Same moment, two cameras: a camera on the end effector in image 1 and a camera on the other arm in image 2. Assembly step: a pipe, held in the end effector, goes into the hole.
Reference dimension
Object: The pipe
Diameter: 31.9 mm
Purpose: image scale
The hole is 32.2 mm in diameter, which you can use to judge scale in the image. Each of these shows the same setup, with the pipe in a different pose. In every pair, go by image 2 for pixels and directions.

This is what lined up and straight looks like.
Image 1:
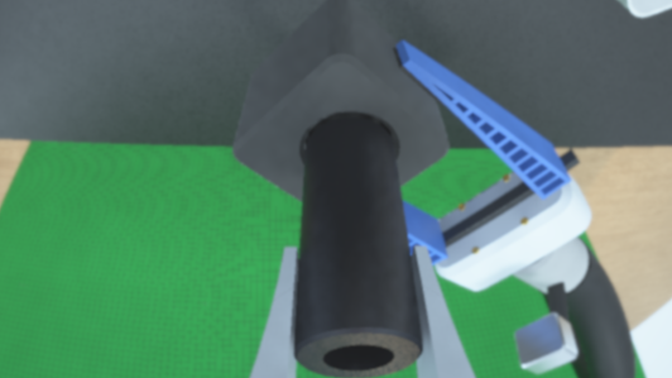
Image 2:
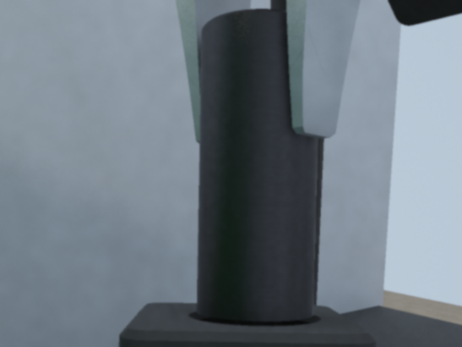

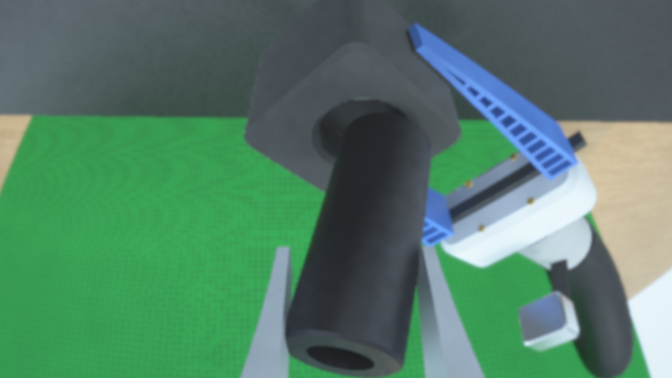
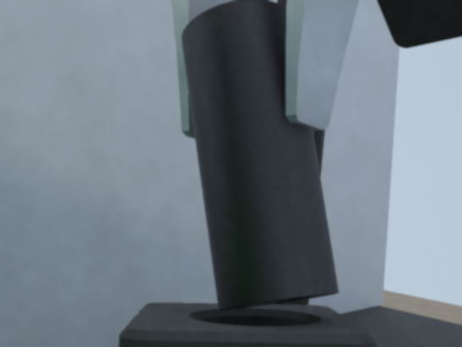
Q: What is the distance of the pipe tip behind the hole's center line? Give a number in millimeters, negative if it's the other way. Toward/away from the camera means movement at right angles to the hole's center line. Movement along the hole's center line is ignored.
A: -6
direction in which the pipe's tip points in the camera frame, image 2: [0.14, 0.98, -0.12]

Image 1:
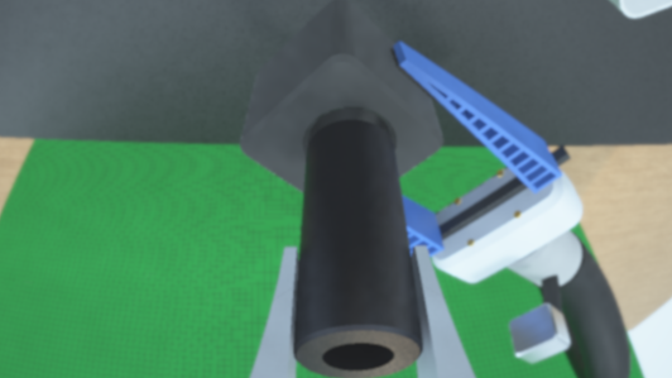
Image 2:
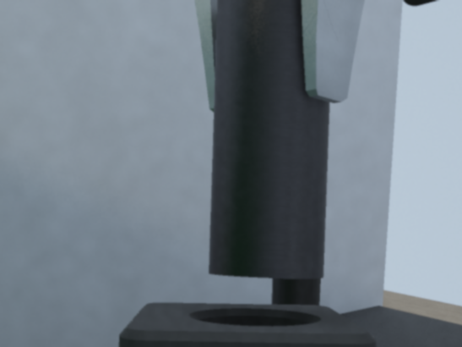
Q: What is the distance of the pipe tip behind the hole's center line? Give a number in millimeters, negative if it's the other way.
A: +4
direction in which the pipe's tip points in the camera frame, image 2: [-0.03, 1.00, 0.02]

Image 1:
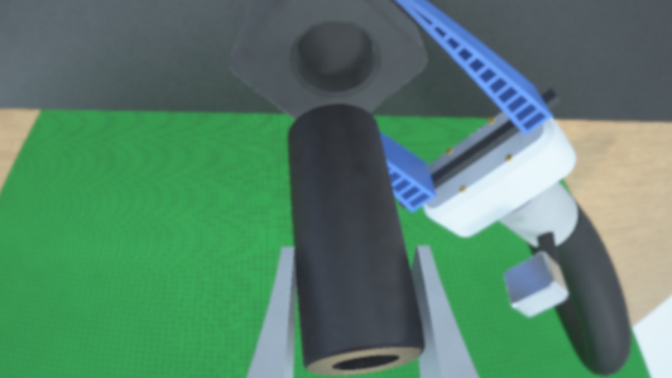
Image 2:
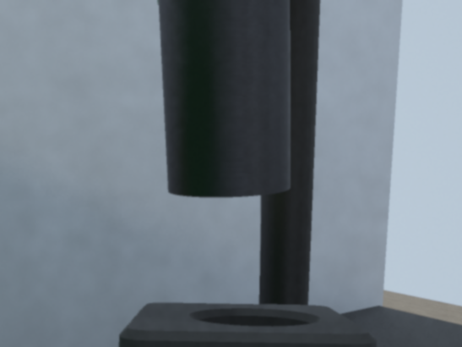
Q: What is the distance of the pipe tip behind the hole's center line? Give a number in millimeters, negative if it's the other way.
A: -7
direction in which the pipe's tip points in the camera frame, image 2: [0.03, 0.97, 0.24]

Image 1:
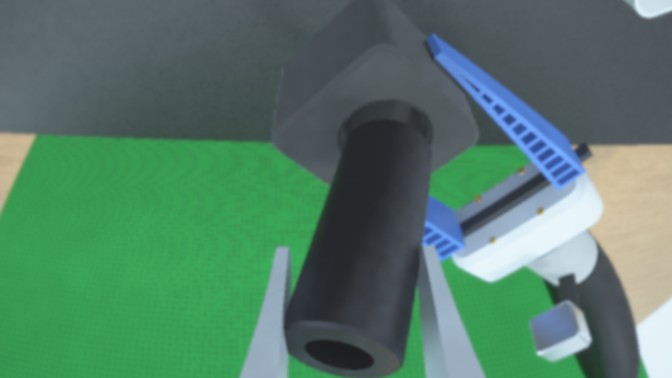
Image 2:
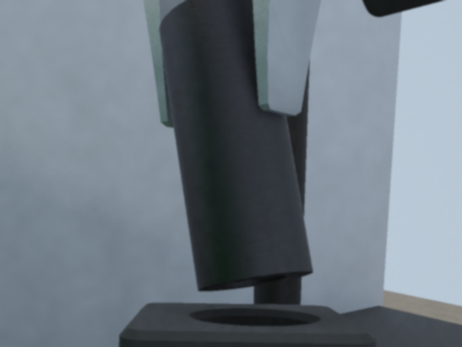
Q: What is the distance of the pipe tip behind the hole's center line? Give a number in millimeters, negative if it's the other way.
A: 0
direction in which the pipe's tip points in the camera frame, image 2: [0.15, 0.98, -0.13]
